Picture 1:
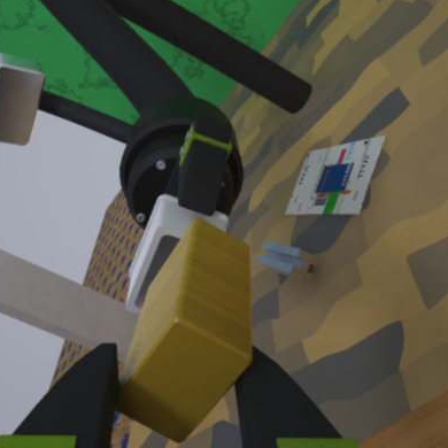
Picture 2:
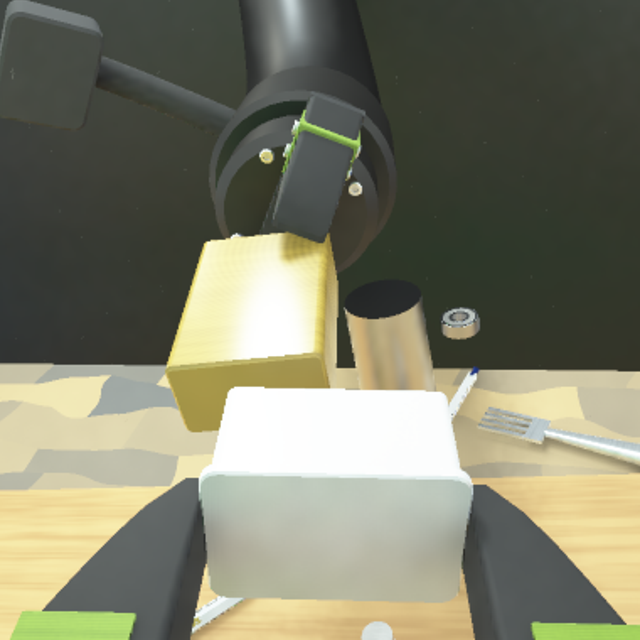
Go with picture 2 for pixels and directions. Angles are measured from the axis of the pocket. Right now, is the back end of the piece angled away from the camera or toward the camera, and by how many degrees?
Toward the camera, 6 degrees
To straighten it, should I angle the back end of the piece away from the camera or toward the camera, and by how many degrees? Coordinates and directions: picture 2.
Away from the camera, 6 degrees
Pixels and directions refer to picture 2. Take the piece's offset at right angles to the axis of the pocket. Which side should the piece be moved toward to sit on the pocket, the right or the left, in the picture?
right
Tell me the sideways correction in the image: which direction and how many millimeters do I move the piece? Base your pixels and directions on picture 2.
Right, 20.1 mm
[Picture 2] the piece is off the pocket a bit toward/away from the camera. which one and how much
away, 3.9 mm
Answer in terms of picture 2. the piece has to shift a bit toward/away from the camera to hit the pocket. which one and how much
toward, 3.9 mm
